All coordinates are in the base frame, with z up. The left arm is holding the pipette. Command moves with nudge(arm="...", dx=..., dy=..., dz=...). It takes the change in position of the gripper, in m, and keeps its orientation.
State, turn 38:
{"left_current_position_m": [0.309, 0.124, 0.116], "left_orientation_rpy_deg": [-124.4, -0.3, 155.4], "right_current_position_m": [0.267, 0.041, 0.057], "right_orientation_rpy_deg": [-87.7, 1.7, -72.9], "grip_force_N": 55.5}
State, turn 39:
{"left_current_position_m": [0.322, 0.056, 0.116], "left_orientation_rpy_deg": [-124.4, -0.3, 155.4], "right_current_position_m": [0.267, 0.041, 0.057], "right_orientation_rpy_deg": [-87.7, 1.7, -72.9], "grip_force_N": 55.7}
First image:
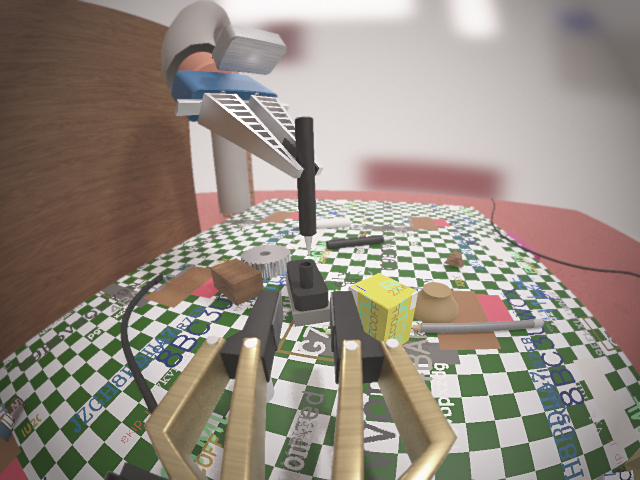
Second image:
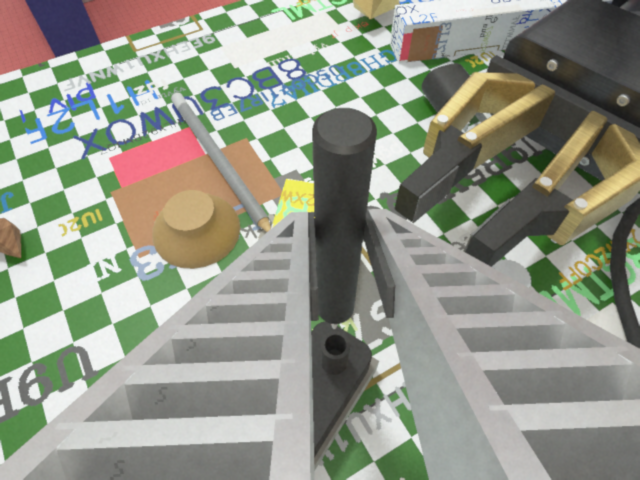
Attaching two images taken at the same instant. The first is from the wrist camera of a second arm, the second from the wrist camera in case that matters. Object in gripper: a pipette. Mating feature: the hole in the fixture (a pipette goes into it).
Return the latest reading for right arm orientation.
[-87.7, 1.7, -72.9]
